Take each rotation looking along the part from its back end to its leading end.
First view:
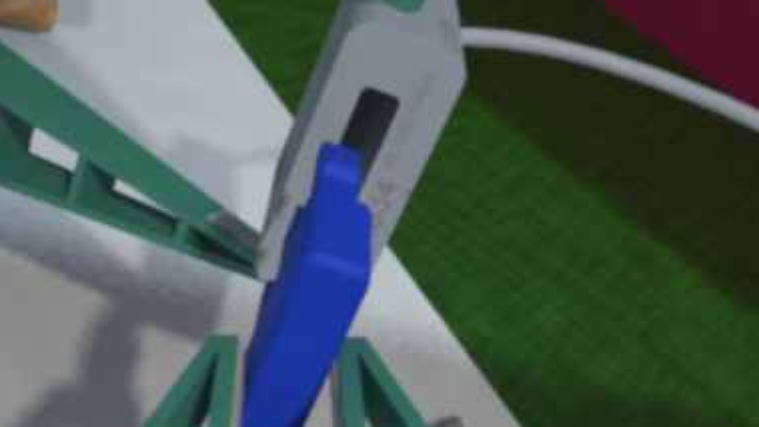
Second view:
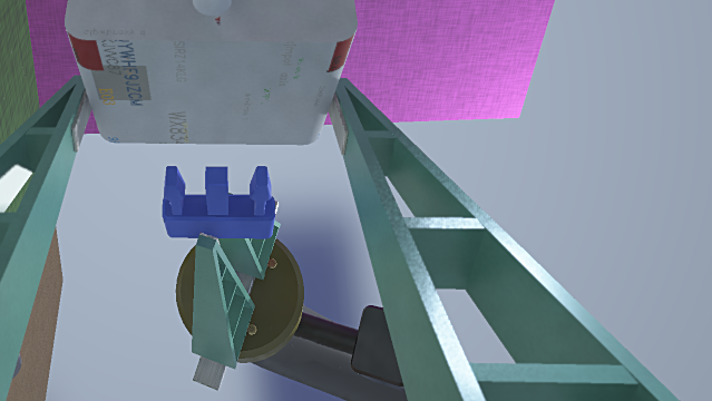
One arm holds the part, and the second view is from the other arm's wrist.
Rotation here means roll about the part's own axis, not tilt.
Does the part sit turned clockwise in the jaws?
yes
